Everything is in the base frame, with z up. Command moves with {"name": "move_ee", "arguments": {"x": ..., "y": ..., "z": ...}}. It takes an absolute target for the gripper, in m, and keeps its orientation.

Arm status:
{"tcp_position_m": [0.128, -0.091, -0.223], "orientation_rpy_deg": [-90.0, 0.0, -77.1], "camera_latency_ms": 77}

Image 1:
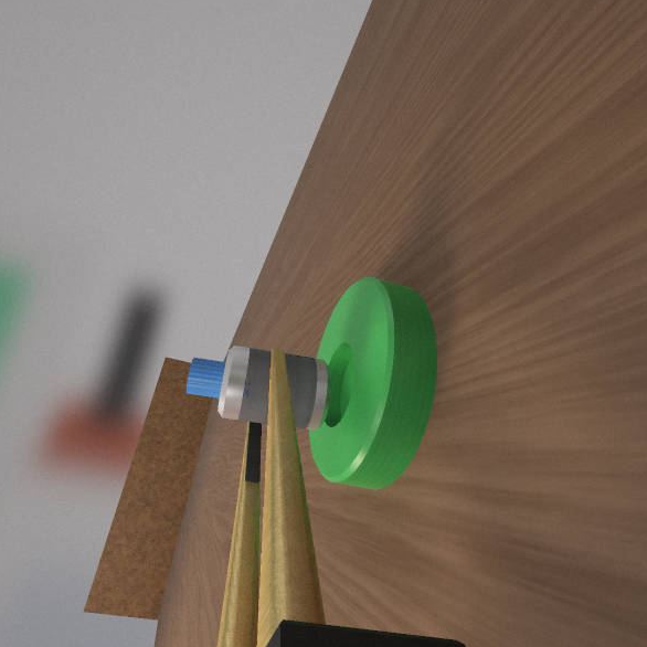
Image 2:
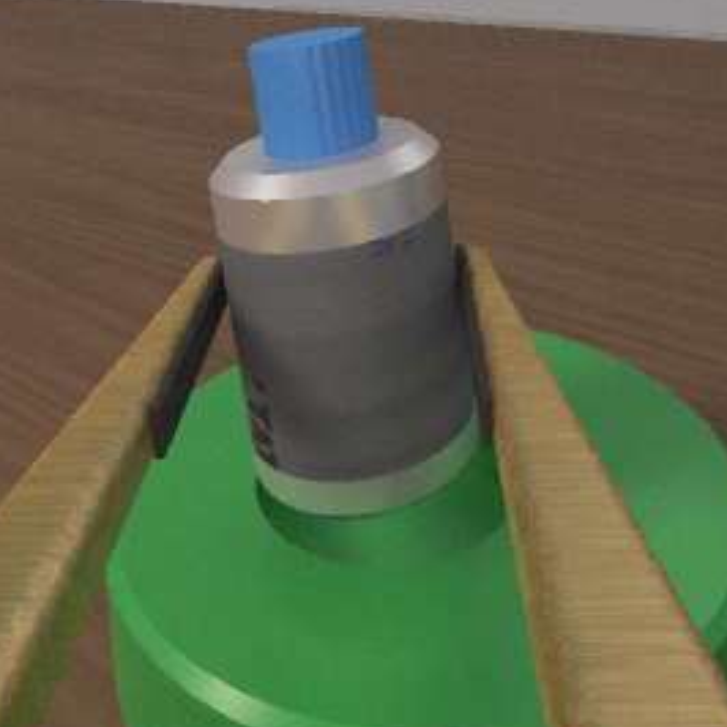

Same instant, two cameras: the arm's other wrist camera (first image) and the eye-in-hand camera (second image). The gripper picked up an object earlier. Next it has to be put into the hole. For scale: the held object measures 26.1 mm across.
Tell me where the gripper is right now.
[0.128, -0.091, -0.223]
